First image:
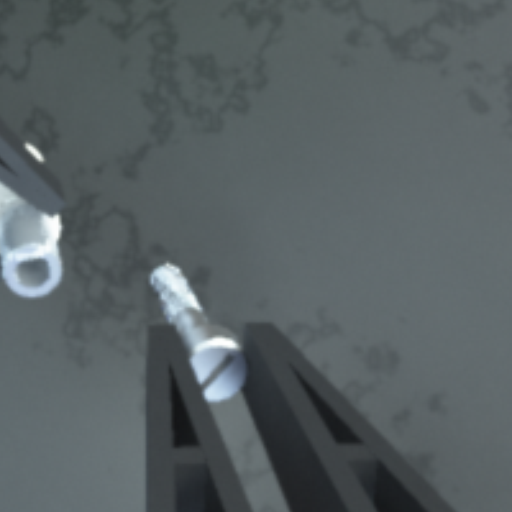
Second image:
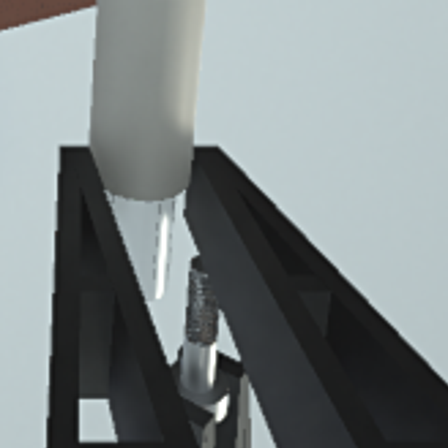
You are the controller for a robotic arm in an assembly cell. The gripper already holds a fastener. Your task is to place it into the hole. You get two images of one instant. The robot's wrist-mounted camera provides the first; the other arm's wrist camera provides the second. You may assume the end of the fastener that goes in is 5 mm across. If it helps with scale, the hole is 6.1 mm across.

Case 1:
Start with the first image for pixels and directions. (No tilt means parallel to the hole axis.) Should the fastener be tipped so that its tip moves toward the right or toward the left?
Its tip should move toward the right.
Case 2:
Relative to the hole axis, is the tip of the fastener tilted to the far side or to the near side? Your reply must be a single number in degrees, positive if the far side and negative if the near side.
-0.8
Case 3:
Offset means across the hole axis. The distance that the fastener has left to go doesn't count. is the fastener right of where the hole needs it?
yes
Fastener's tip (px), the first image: [165, 278]
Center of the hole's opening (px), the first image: [32, 272]
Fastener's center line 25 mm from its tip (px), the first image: [213, 368]
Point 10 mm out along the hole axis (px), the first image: [38, 302]
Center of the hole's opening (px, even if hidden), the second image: [130, 280]
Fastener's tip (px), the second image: [207, 264]
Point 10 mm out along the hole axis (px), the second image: [125, 341]
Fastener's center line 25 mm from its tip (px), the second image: [195, 396]
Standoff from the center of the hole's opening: 8.4 mm
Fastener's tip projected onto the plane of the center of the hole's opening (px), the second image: [211, 215]
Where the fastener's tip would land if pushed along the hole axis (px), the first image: [154, 254]
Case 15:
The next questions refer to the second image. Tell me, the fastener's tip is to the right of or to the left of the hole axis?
Right
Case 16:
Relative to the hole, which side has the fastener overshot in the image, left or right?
Right
